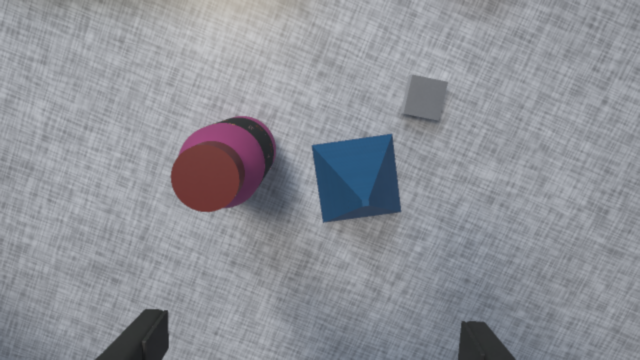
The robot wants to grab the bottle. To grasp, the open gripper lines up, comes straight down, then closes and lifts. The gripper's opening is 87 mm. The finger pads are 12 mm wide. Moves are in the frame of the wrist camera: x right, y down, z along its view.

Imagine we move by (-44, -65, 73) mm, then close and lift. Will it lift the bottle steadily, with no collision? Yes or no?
No

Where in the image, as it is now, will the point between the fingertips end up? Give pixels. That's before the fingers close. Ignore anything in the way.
(218, 137)

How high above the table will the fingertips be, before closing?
73 mm
